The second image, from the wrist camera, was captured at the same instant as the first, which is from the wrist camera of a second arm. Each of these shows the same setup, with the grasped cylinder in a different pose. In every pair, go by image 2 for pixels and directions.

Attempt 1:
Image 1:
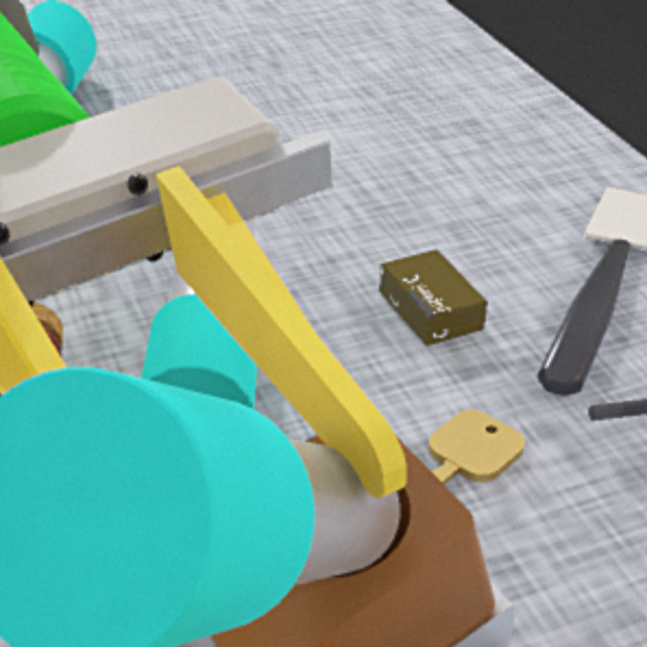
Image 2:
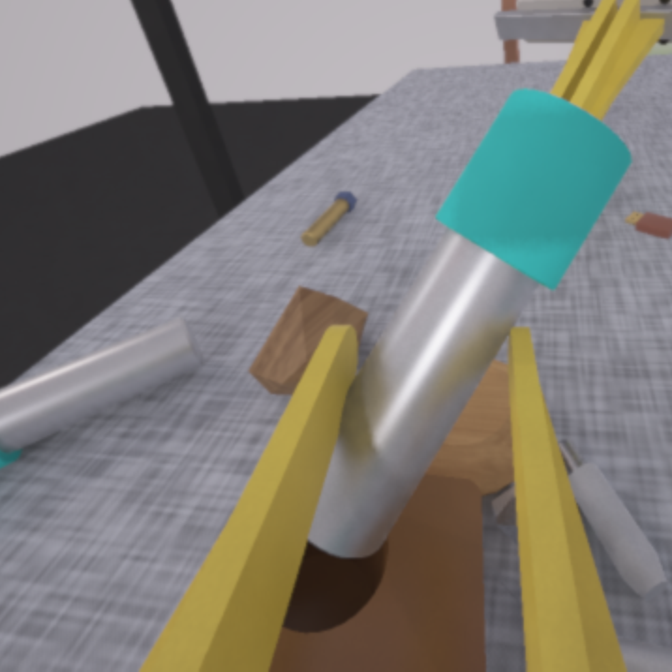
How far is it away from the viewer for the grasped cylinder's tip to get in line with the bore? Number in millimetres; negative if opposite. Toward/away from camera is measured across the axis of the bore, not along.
-4.3
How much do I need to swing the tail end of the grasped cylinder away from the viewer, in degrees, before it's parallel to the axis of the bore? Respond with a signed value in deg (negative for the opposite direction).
-25
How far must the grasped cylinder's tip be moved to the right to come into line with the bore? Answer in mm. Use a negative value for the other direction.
-1.5
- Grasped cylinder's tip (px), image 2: (335, 514)
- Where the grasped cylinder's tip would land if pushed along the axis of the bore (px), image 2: (332, 534)

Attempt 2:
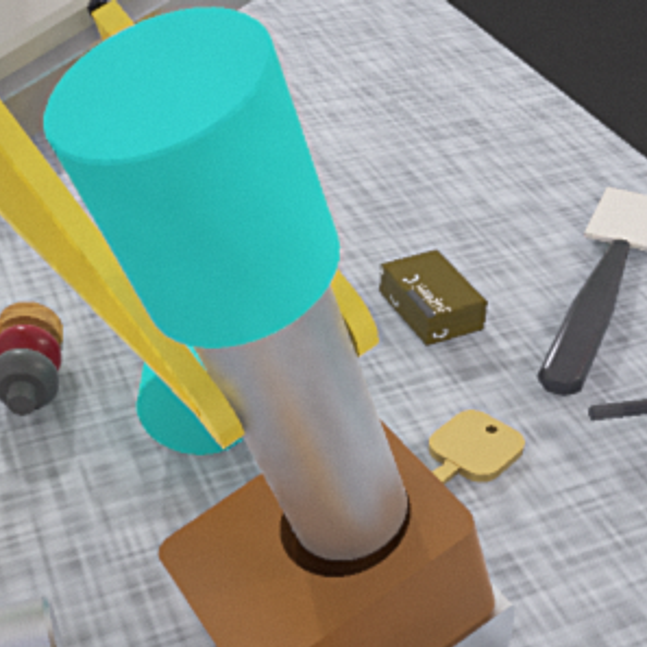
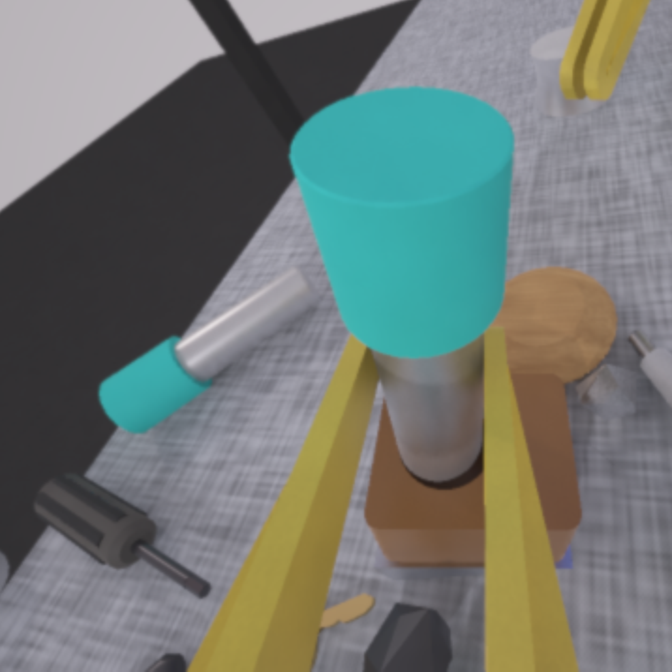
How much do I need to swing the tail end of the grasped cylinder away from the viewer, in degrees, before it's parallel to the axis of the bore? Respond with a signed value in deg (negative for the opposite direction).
0
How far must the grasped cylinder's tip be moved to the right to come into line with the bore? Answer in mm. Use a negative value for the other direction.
+2.1
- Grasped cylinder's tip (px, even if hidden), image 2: (440, 437)
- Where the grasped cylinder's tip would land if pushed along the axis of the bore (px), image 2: (440, 437)

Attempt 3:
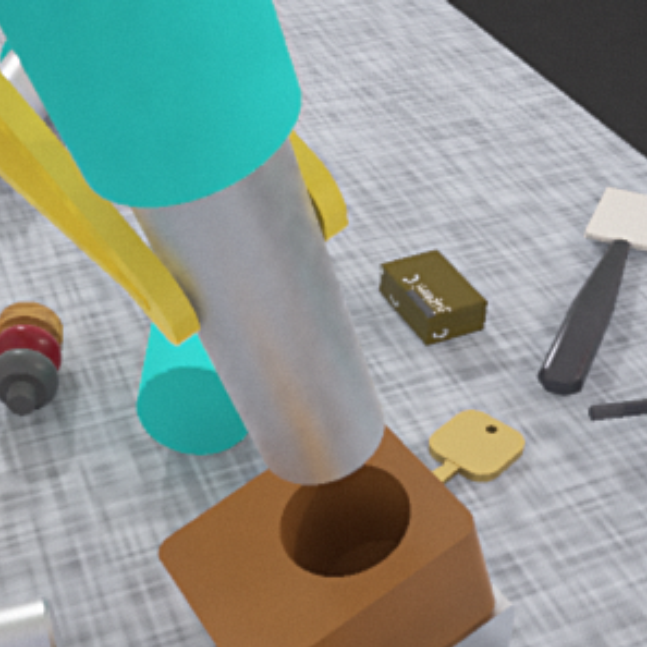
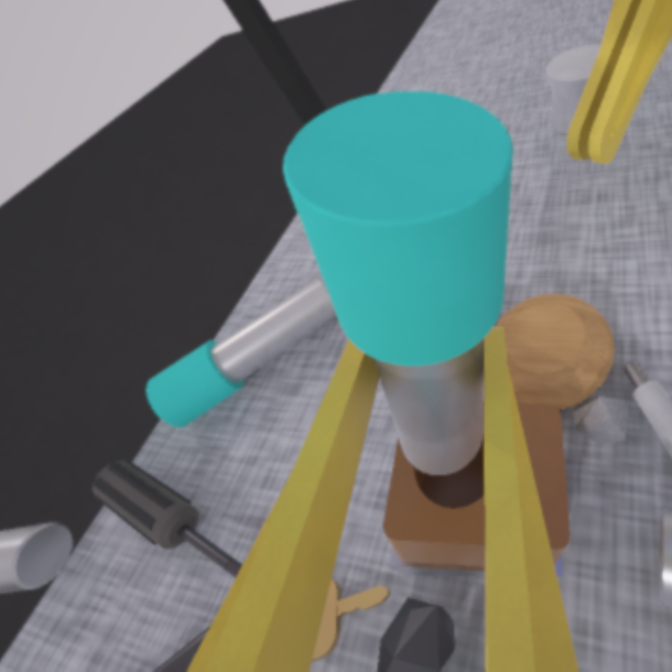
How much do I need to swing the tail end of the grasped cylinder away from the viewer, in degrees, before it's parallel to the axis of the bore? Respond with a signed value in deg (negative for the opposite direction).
0
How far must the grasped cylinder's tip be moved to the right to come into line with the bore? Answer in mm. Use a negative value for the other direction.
+3.5
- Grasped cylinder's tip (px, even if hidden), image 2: (441, 431)
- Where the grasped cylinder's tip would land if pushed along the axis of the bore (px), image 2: (446, 461)

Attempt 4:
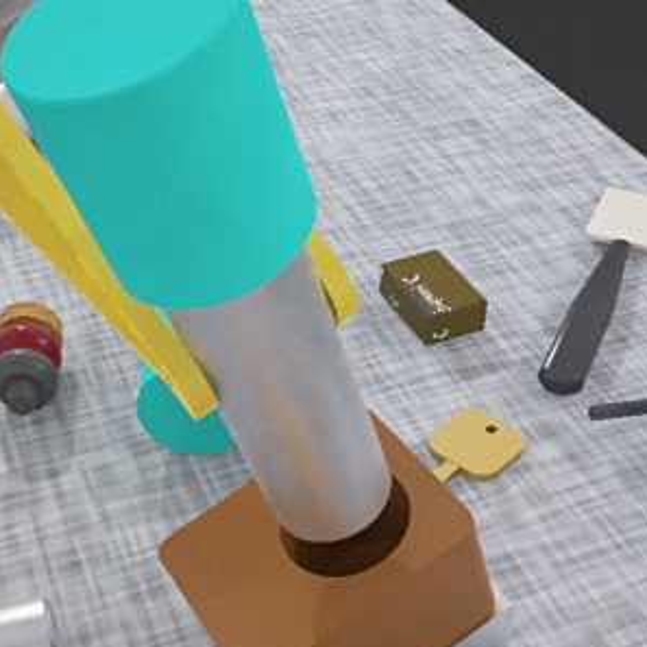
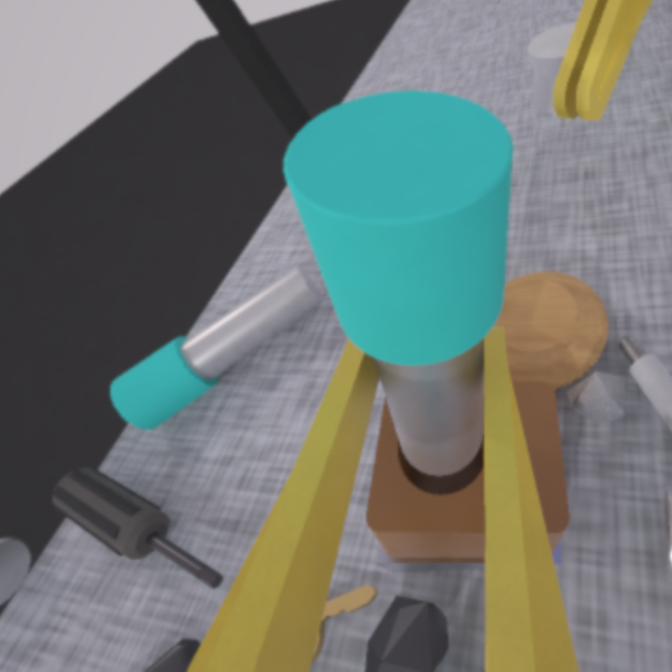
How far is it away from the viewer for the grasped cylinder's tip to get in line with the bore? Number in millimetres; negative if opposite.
0.0
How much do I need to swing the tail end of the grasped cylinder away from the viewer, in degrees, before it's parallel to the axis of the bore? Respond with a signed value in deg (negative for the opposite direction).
0
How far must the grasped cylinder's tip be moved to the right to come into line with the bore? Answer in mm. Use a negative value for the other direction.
0.0
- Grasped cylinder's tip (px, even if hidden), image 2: (441, 431)
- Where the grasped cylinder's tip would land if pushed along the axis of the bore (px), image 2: (443, 443)

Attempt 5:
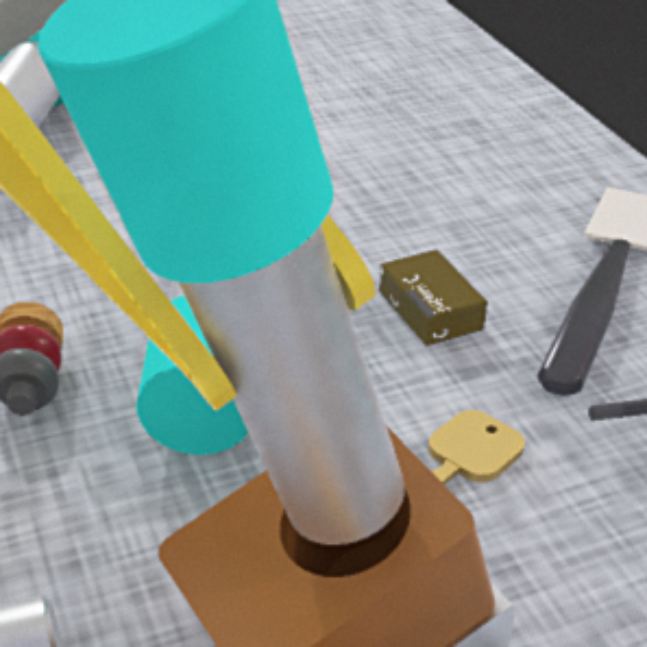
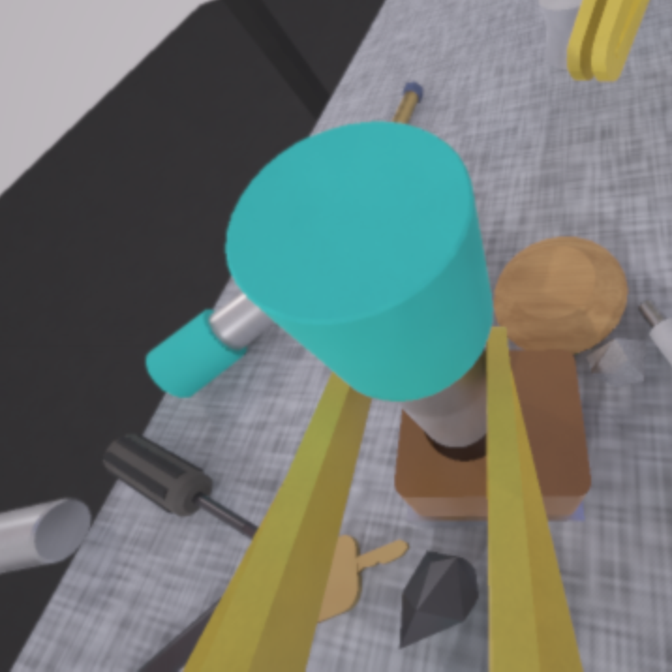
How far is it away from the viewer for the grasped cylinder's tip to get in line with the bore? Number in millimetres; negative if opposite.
-1.3
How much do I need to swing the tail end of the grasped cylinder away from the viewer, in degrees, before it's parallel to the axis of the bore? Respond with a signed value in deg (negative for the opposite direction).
+4
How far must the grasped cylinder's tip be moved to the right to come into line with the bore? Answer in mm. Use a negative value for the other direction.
+1.9
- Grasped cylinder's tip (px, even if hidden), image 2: (458, 404)
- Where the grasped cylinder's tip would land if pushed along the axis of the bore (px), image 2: (459, 410)
